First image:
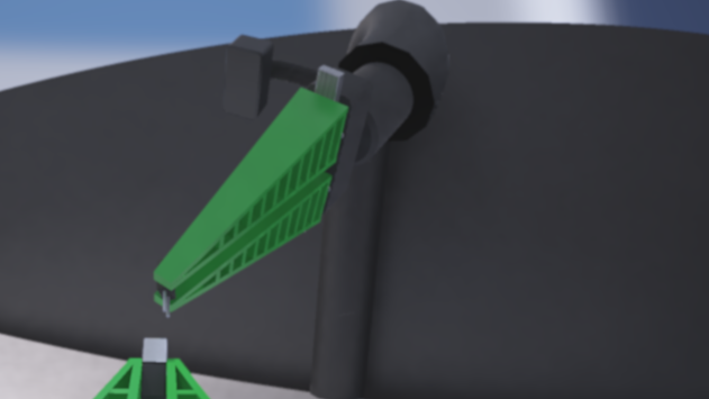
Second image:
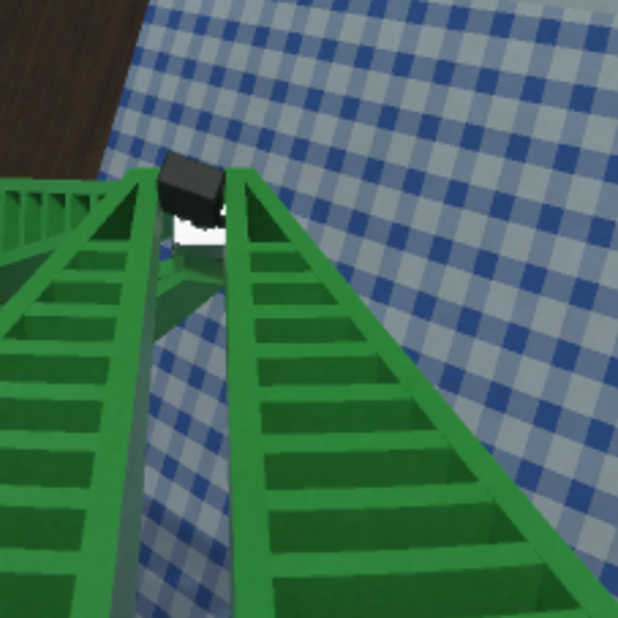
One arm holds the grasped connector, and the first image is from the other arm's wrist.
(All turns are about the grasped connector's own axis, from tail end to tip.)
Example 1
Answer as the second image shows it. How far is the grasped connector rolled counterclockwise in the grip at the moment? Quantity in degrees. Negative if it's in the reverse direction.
-20
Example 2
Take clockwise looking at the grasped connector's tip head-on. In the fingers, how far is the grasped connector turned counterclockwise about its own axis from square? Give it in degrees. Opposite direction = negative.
20
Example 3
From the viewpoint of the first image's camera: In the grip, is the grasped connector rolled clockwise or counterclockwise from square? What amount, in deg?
Counterclockwise, 20°
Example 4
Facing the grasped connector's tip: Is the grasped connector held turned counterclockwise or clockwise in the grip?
Counterclockwise
